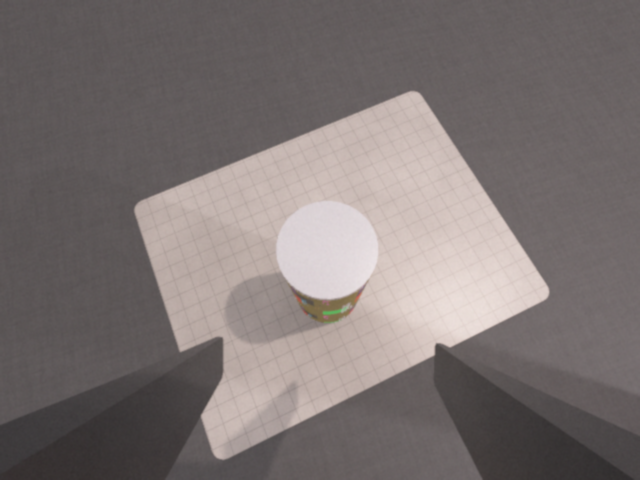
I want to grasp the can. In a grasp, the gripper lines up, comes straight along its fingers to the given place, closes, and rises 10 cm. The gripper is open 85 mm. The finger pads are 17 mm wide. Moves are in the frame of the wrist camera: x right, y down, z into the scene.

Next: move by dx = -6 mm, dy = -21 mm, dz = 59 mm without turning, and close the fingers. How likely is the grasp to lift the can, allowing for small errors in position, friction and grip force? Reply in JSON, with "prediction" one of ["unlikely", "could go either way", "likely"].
{"prediction": "could go either way"}

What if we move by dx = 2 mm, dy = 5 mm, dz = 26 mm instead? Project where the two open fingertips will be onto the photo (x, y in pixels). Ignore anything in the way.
(241, 350) and (420, 355)

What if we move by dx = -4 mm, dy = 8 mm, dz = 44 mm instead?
(238, 345) and (400, 349)

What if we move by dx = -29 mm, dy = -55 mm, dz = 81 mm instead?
(210, 227) and (347, 229)

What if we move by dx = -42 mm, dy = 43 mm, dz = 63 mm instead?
(179, 396) and (327, 401)

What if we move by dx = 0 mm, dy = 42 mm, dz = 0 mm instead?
(223, 459) and (434, 467)

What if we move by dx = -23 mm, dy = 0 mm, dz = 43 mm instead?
(202, 330) and (364, 334)
